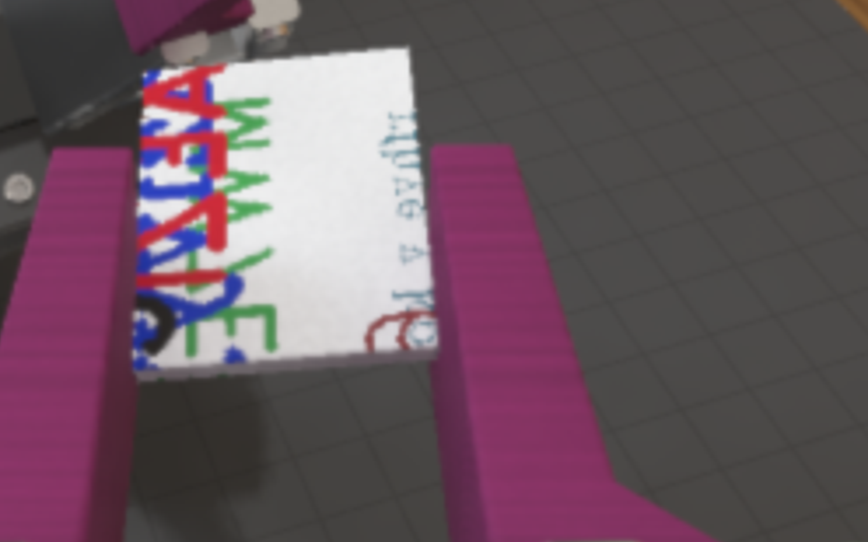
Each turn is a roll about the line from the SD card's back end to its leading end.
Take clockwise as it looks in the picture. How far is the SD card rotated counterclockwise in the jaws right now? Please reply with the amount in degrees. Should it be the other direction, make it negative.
6
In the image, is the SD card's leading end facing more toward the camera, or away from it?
Away
